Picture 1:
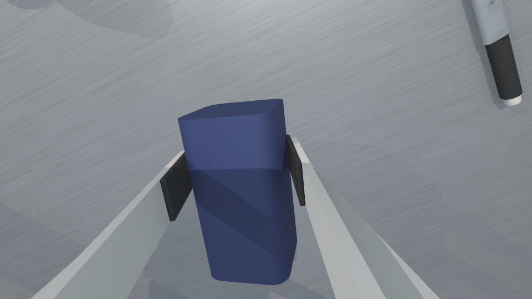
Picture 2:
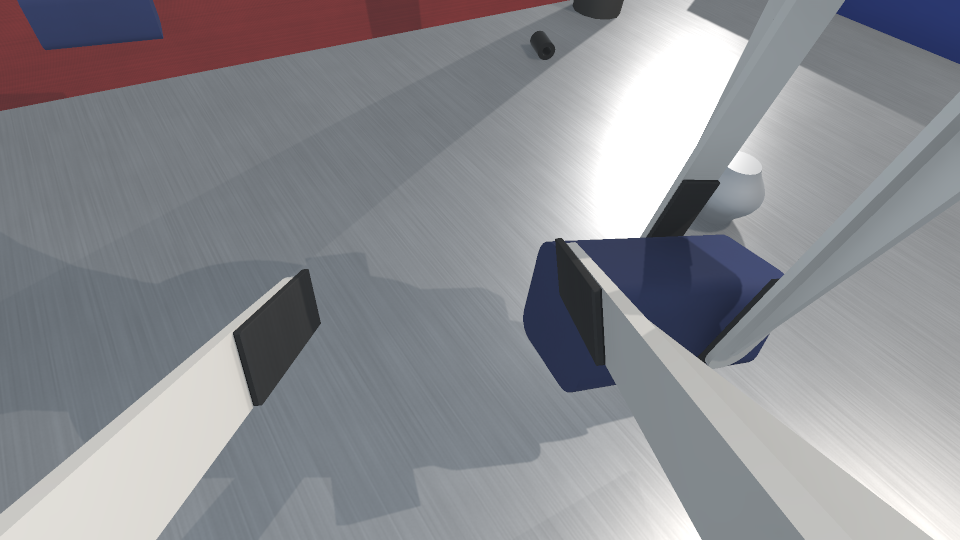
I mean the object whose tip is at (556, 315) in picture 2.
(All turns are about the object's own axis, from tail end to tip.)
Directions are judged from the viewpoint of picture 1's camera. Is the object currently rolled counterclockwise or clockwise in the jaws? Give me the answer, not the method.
Clockwise

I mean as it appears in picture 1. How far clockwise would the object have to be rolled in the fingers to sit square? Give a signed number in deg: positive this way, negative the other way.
-15

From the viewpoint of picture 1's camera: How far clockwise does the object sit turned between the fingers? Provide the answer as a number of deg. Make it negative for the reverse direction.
15
